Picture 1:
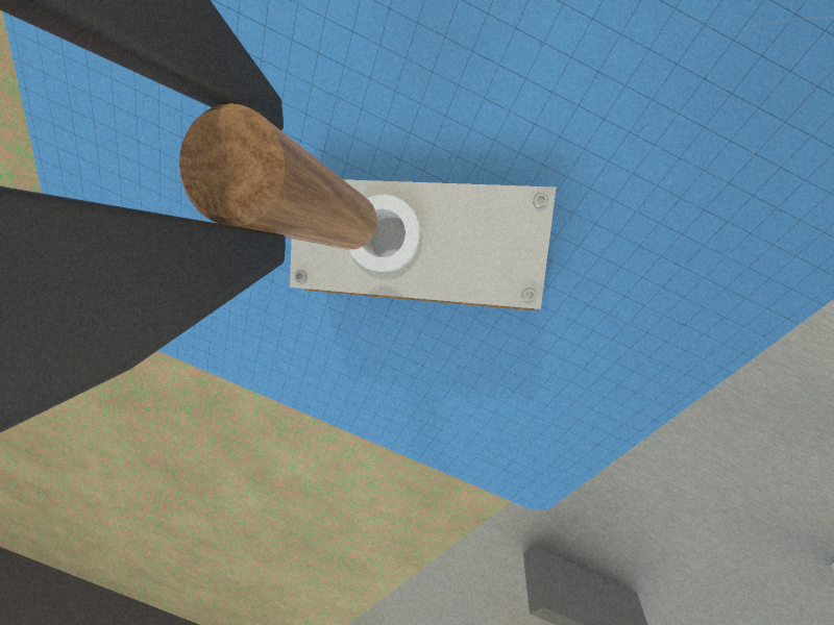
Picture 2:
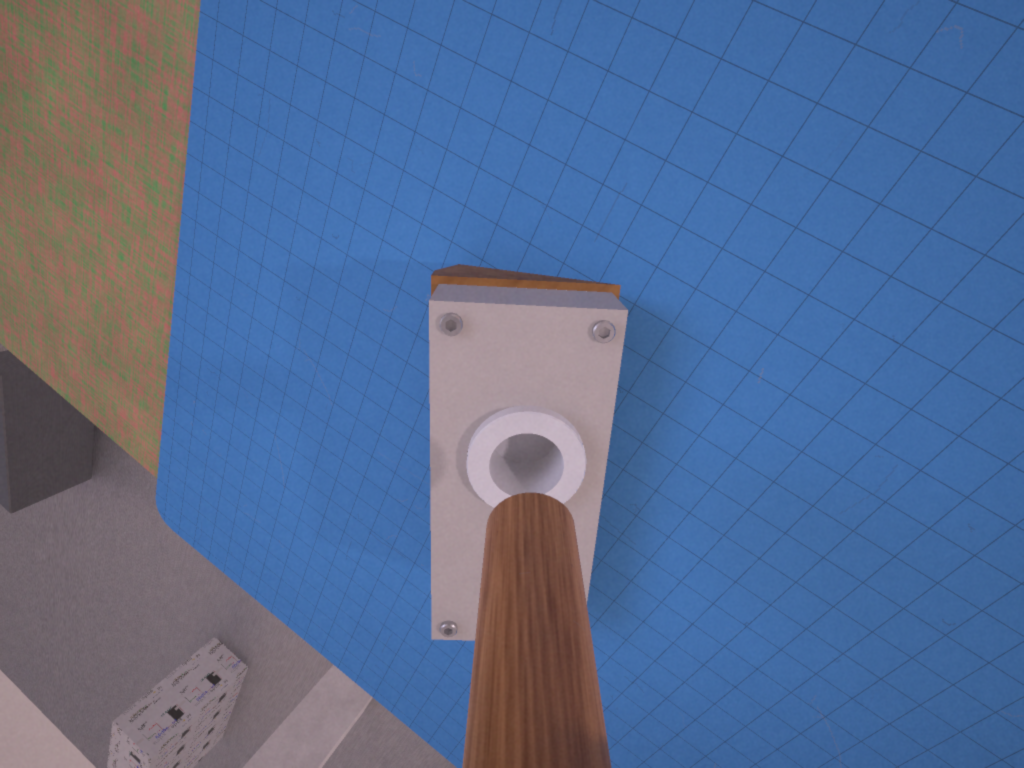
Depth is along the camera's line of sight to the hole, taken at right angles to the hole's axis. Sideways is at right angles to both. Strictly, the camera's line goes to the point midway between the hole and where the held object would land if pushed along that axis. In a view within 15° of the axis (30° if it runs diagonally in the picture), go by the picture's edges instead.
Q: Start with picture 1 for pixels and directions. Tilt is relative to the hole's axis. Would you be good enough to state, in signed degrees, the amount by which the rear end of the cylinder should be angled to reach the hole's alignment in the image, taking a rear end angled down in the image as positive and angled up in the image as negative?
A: -2°
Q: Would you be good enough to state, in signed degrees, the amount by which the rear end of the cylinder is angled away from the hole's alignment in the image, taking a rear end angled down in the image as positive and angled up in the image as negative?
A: +2°
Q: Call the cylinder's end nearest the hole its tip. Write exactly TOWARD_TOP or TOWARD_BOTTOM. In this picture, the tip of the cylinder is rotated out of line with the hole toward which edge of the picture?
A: TOWARD_TOP
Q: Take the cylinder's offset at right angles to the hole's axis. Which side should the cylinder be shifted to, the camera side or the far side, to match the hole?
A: The camera side, 3 mm.
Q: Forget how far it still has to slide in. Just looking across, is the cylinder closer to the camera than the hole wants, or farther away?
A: farther away
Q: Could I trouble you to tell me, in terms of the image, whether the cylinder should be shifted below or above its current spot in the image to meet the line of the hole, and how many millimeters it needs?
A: Above, 2 mm
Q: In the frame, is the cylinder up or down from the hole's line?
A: It's down from the line in the frame.
